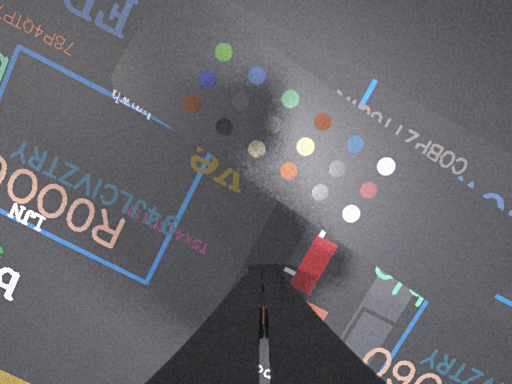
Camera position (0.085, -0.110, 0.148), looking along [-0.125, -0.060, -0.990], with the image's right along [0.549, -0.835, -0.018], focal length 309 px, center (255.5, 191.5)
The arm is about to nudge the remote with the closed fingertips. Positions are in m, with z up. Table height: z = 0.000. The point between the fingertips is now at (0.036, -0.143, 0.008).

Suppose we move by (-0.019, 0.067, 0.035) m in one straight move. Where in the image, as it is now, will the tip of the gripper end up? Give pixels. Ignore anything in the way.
(76, 258)

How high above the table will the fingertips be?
0.044 m

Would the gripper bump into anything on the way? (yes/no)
no

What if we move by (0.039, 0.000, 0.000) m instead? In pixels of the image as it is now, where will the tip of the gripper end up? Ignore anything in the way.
(309, 210)
